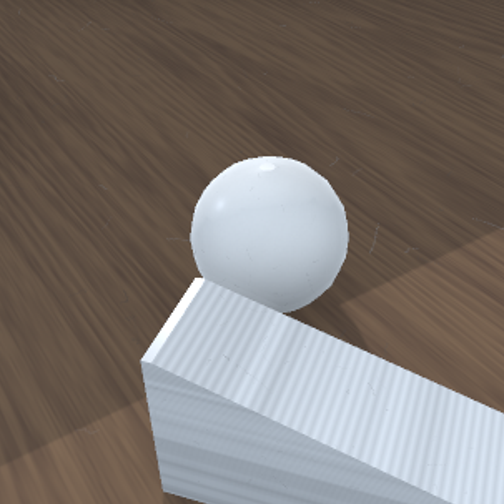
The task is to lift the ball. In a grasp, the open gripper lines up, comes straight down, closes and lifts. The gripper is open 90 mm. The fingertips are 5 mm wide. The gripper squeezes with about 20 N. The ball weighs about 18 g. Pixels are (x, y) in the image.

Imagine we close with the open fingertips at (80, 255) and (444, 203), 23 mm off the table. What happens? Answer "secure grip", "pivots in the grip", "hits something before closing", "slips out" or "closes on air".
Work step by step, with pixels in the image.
Way in: clear.
The fingers overlap it by 16 mm from their tips.
Width at the pads: 37 mm
Once gripped, the pads press on it about 10° from head-on.
Weight: about 18 g
Center of mass: (269, 235), 2 mm horizontally from the middle of where it's gripped
The pads can hold that.
Answer: secure grip
